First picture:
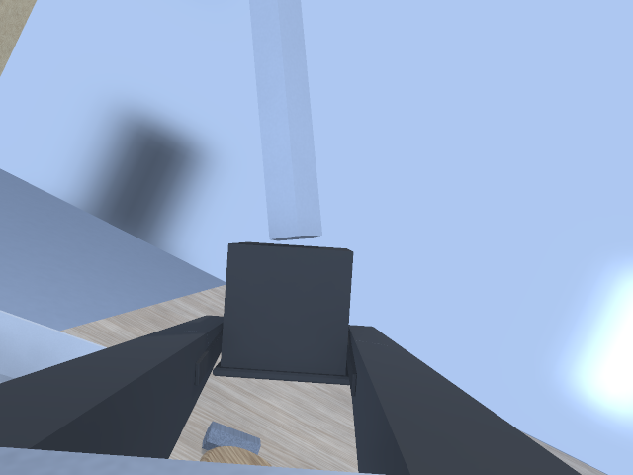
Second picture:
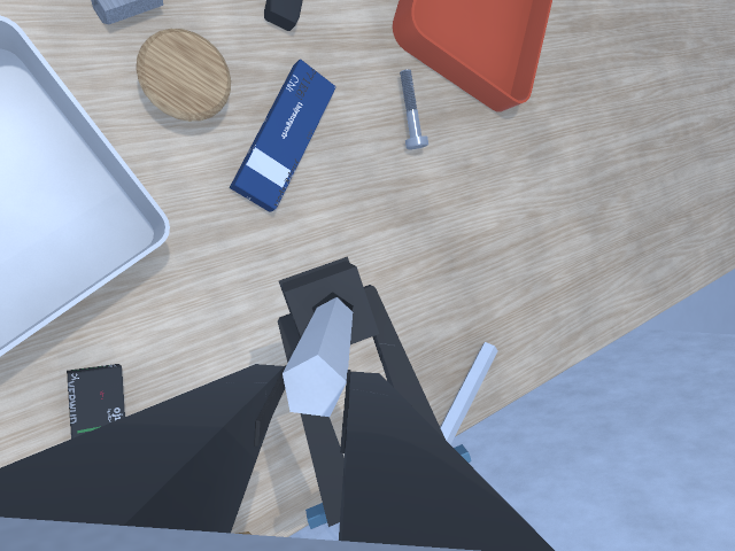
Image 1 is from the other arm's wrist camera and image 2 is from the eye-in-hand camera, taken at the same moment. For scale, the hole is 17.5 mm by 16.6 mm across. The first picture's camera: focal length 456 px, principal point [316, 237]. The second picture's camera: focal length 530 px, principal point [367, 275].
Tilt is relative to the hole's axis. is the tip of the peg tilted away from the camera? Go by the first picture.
no
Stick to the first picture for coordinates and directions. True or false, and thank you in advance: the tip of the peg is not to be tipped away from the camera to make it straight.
False
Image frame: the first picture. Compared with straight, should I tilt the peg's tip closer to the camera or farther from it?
Farther from the camera.
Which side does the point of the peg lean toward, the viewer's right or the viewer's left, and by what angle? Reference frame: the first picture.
The viewer's right, 8.8°
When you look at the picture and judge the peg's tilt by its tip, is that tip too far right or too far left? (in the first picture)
The tip is too far right.
